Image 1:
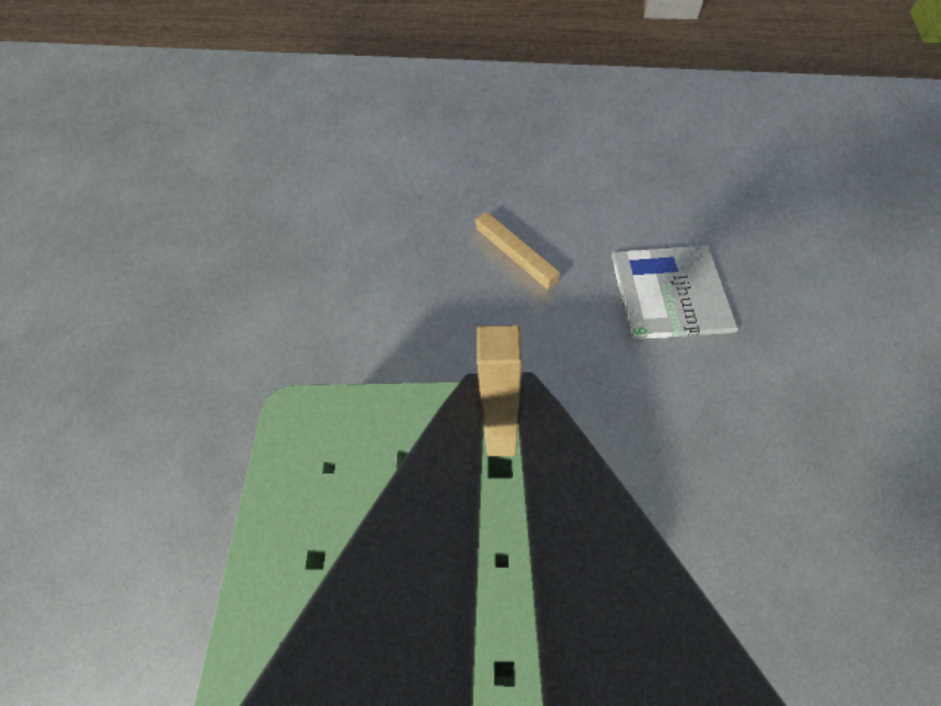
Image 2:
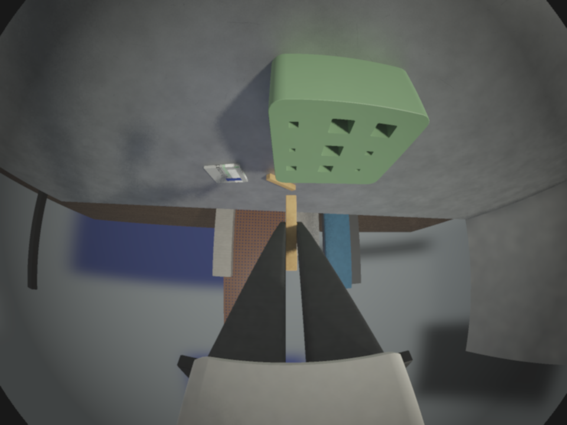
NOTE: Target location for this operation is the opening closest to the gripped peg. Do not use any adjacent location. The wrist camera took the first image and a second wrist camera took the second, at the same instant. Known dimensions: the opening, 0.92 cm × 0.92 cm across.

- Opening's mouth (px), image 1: [499, 465]
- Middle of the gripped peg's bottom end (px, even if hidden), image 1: [501, 442]
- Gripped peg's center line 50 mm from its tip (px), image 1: [499, 370]
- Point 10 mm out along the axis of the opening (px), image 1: [499, 457]
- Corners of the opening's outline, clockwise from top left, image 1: [487, 453], [512, 453], [513, 478], [487, 478]
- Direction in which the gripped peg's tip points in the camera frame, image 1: [0.06, 0.48, 0.88]
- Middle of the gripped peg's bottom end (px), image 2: [290, 196]
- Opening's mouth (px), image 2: [291, 168]
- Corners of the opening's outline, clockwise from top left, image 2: [286, 166], [296, 166], [296, 170], [286, 170]
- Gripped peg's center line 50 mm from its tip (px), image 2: [291, 255]
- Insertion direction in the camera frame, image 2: [0.00, -0.96, 0.27]
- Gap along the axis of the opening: 0.027 m
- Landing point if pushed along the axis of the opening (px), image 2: [290, 168]
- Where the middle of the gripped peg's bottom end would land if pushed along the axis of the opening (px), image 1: [501, 466]
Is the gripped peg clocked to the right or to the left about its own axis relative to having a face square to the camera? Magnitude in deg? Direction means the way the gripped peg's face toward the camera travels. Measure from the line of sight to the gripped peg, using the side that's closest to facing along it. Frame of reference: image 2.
Unclear from this view: somewhere between 36.0° left and 10.0° right. I'd look again from closer, or from another side.
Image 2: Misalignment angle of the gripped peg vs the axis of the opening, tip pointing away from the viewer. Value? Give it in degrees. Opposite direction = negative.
0.0
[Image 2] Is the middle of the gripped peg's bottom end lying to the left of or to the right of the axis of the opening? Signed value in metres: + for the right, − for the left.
-0.001
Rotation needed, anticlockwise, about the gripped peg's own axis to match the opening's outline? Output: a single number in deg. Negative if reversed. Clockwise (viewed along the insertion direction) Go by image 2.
0.0
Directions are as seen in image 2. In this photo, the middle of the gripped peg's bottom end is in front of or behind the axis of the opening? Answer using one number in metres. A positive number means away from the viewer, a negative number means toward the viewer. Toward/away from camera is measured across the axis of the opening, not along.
0.000
